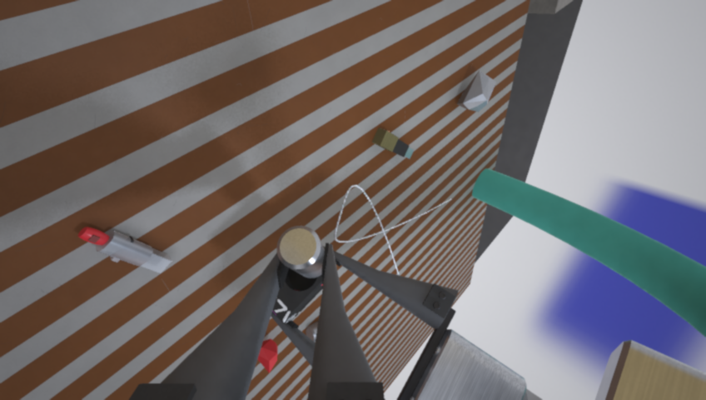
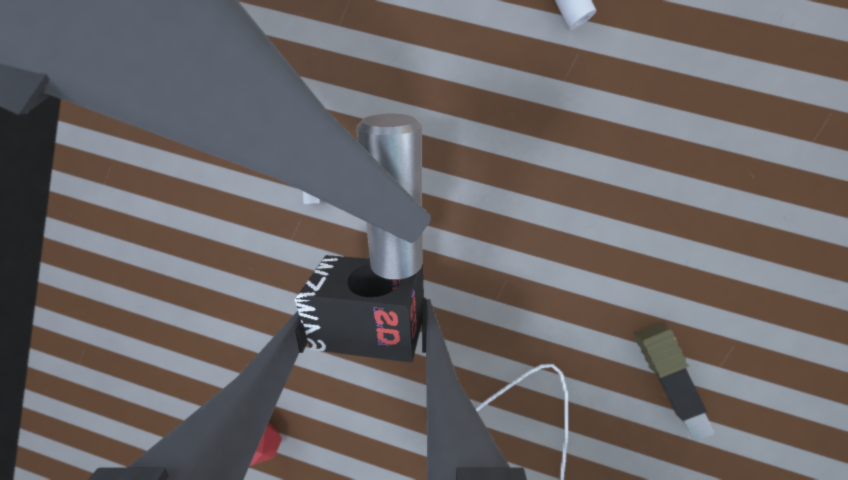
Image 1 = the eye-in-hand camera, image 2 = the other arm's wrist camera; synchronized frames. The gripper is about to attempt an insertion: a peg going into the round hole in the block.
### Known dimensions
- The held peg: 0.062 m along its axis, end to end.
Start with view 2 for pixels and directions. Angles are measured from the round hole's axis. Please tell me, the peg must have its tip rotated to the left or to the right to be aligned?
To the right.

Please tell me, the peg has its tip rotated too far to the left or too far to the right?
Too far to the left.

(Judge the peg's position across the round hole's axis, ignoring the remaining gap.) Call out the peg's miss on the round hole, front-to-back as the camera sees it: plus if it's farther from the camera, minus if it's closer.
-5.7 mm

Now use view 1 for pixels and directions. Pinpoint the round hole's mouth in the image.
(300, 273)

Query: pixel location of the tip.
(312, 261)

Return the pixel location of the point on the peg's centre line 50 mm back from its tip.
(301, 250)

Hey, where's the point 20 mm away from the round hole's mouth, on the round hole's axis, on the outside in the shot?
(295, 271)

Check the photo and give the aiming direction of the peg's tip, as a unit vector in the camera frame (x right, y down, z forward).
[-0.02, 0.33, 0.94]

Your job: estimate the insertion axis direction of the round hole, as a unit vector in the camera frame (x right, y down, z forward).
[0.00, 0.31, 0.95]

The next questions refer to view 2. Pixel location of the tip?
(396, 266)

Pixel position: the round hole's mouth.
(374, 278)

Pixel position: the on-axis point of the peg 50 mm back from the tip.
(390, 155)

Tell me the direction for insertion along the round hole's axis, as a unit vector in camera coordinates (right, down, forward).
[0.03, 0.84, 0.54]

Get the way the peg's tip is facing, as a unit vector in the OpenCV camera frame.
[0.00, 0.84, 0.54]

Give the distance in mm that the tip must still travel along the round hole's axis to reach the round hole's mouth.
9.9 mm

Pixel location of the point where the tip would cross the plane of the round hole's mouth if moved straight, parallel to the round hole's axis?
(398, 283)

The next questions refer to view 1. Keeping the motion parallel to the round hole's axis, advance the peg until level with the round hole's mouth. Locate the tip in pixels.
(314, 263)

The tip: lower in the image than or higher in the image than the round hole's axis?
Higher

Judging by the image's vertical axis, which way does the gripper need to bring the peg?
Down
